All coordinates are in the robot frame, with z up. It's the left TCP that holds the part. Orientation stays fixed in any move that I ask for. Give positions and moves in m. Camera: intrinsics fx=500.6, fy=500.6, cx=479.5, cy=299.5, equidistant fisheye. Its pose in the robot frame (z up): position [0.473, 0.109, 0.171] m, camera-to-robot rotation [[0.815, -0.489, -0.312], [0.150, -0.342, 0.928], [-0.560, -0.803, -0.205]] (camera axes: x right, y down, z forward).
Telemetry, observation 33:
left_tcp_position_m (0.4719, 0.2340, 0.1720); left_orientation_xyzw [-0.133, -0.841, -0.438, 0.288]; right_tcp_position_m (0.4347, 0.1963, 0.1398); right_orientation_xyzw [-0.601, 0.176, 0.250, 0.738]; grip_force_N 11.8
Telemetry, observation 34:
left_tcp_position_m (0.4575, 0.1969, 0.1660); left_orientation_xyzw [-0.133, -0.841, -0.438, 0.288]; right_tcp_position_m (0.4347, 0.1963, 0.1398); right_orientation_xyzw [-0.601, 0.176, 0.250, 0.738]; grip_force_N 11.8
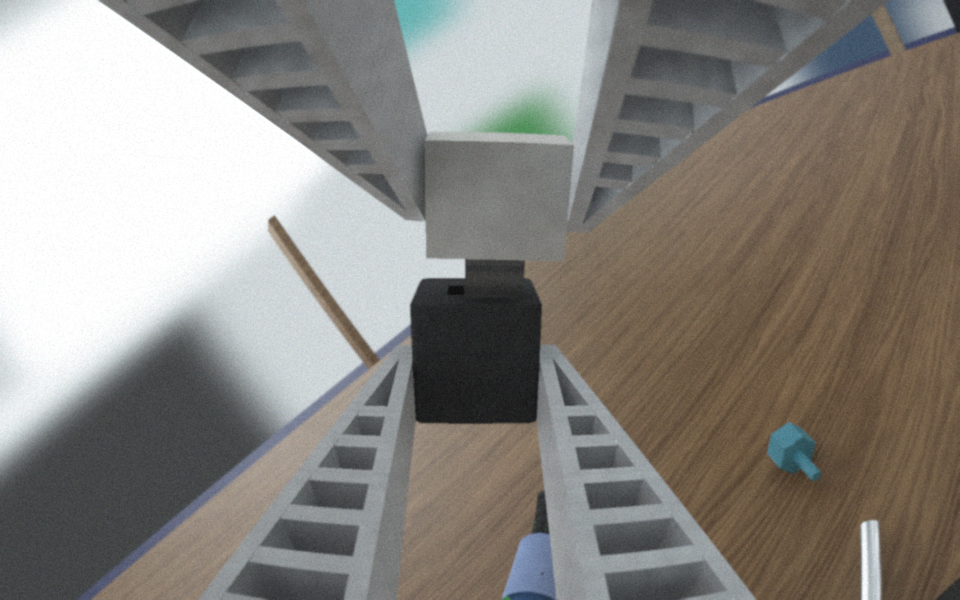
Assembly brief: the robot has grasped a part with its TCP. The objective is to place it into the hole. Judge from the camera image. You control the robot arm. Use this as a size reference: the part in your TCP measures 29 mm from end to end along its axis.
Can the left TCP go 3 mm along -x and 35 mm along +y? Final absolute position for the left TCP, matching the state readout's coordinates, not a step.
(0.4545, 0.2319, 0.1660)
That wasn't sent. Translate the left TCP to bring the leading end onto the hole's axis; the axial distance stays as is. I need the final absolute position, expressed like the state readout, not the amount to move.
(0.4544, 0.1995, 0.1679)
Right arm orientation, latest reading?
[-0.601, 0.176, 0.250, 0.738]
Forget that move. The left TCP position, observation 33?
(0.4719, 0.2340, 0.1720)
